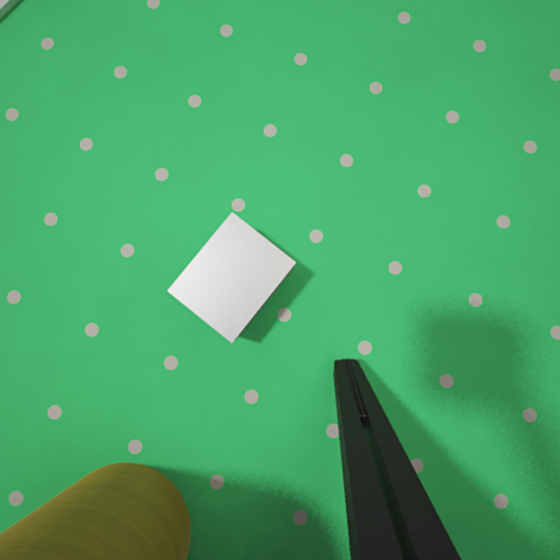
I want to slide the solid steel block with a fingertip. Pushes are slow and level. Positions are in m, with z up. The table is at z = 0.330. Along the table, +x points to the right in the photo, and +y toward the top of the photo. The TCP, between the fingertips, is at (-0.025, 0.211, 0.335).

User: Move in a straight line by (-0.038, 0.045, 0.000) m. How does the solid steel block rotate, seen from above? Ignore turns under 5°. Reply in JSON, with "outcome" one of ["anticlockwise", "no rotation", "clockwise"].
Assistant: {"outcome": "anticlockwise"}
